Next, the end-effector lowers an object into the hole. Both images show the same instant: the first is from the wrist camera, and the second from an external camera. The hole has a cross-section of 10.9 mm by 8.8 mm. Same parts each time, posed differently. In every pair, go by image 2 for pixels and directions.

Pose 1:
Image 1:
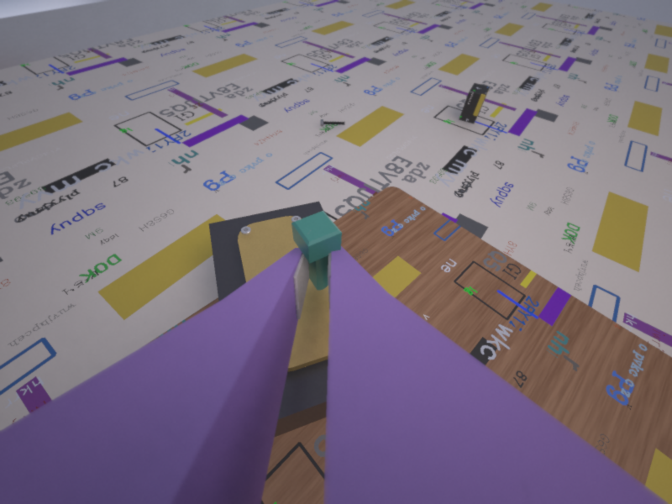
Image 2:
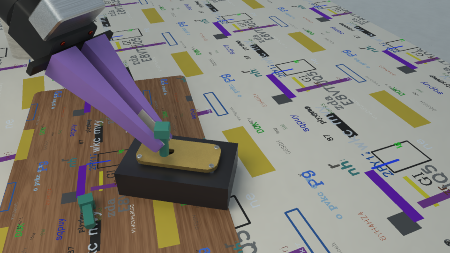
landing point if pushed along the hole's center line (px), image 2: [164, 159]
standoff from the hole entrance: 7 mm

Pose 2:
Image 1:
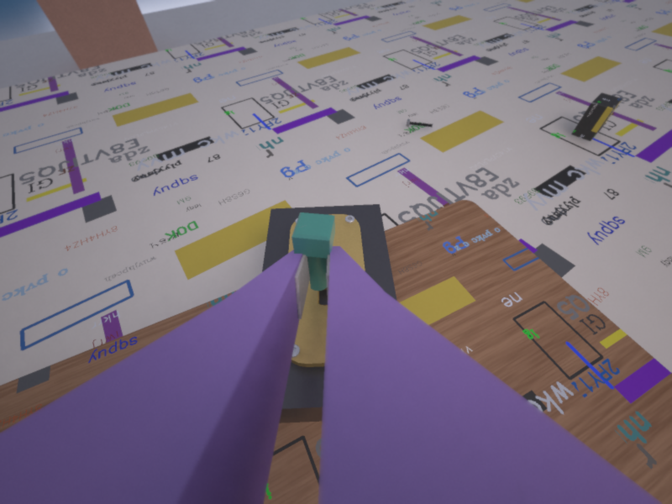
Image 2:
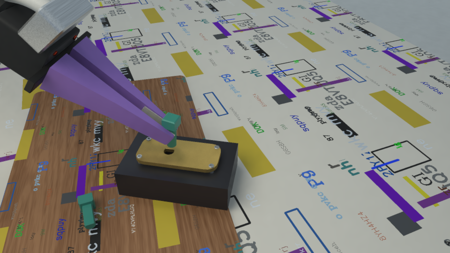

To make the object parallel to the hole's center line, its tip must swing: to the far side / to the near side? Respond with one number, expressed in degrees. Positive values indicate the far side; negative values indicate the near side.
-3
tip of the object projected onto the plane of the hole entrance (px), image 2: [172, 149]
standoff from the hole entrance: 6 mm

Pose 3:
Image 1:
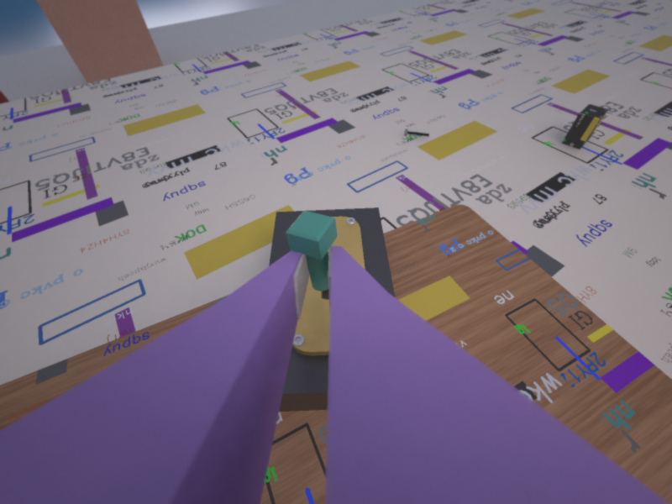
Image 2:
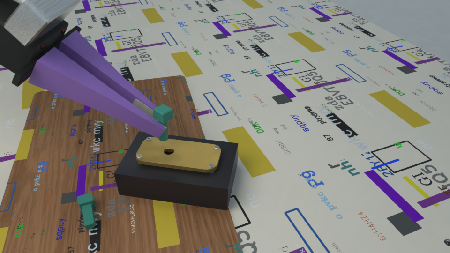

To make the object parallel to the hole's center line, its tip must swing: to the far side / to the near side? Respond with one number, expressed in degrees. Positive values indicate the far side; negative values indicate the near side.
2
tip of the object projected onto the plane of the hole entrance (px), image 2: [164, 148]
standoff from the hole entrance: 14 mm

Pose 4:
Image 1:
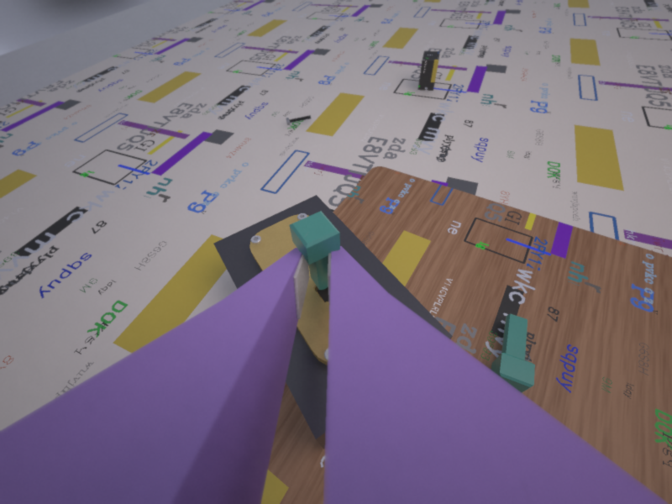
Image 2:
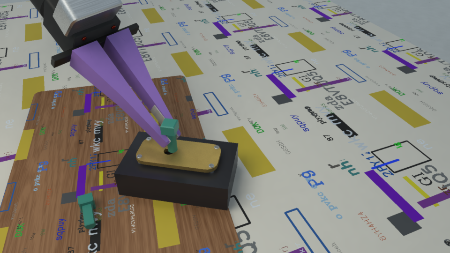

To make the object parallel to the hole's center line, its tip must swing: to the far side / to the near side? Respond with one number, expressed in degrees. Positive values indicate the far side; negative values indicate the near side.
-2
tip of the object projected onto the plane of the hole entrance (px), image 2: [173, 151]
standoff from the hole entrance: 2 mm
